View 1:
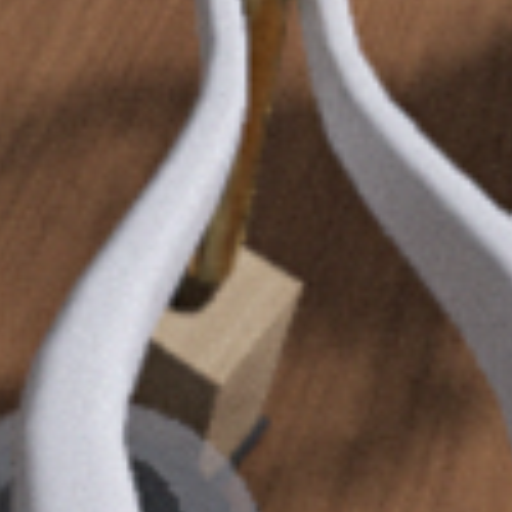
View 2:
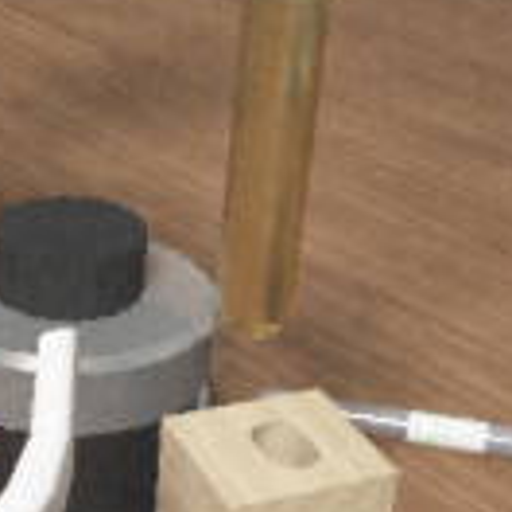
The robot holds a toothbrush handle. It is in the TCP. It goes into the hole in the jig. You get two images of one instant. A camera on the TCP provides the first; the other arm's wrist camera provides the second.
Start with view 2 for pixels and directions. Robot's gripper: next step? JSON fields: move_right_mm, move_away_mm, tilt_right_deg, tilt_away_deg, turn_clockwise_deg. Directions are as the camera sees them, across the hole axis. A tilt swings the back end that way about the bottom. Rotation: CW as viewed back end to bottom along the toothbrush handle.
{"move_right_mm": 7.4, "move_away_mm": -1.8, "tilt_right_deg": 0, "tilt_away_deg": 0, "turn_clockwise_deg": 26}
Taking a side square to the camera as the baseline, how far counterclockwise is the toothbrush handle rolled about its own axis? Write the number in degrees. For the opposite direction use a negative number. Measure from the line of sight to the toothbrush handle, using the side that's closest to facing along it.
-34.2
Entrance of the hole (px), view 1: [192, 285]
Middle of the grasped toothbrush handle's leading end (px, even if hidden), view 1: [211, 263]
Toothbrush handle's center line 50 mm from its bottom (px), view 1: [248, 65]
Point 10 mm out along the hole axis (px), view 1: [197, 256]
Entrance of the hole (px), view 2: [284, 444]
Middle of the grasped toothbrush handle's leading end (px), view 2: [251, 328]
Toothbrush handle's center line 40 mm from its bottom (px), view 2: [278, 76]
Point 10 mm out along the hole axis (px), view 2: [291, 392]
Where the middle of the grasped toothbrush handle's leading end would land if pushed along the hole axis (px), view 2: [240, 433]
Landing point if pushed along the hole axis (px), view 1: [199, 320]
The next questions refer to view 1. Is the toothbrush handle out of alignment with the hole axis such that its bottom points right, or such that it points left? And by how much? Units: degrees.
0.0°
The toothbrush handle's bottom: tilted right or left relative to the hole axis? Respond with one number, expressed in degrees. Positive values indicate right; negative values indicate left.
0.0
